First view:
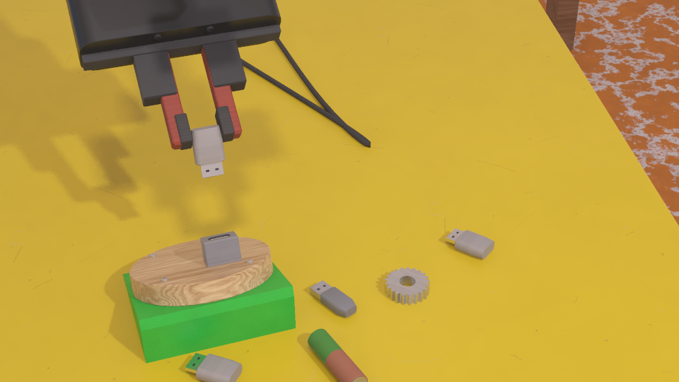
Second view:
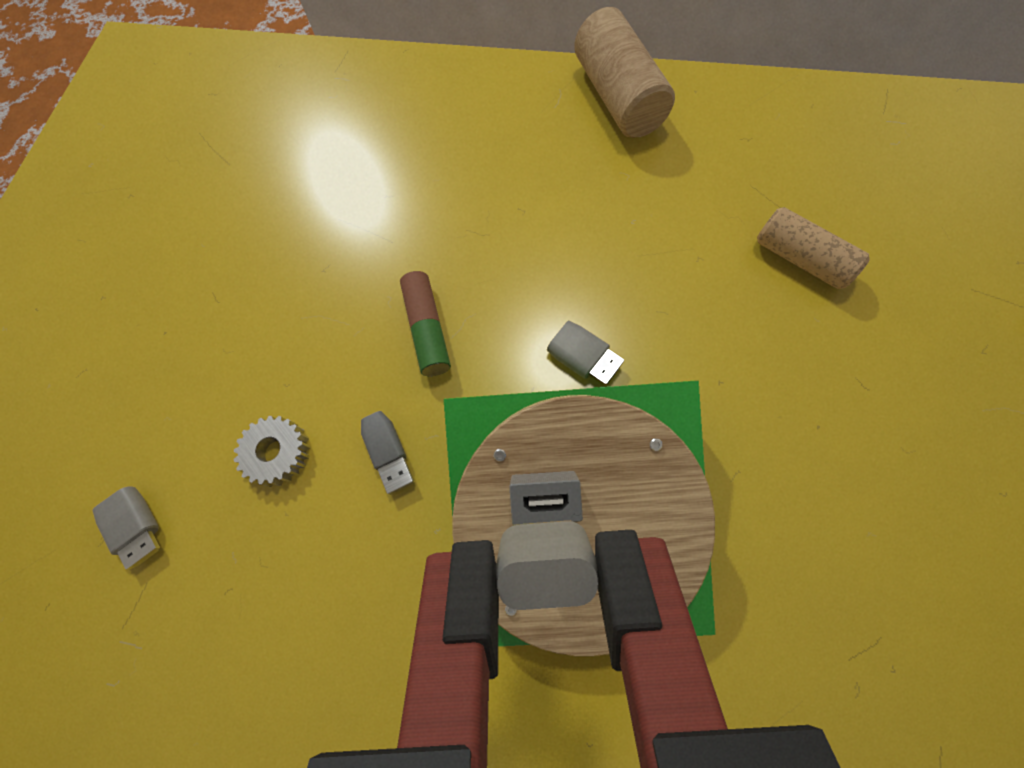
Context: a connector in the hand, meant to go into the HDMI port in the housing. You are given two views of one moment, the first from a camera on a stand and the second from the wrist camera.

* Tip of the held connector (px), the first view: (212, 175)
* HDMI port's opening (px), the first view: (218, 236)
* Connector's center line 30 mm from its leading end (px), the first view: (205, 130)
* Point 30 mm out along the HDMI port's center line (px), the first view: (211, 193)
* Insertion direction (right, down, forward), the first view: [0.12, 0.96, 0.26]
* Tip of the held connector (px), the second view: (542, 531)
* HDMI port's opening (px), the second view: (546, 503)
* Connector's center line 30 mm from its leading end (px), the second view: (547, 580)
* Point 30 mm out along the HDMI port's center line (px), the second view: (549, 530)
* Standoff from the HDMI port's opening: 42.1 mm
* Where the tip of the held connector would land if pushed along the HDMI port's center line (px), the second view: (539, 492)
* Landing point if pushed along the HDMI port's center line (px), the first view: (222, 237)
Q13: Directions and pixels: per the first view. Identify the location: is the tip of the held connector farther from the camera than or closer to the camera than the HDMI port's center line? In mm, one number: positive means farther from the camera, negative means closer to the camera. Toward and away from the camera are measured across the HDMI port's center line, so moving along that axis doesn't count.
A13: -3.2
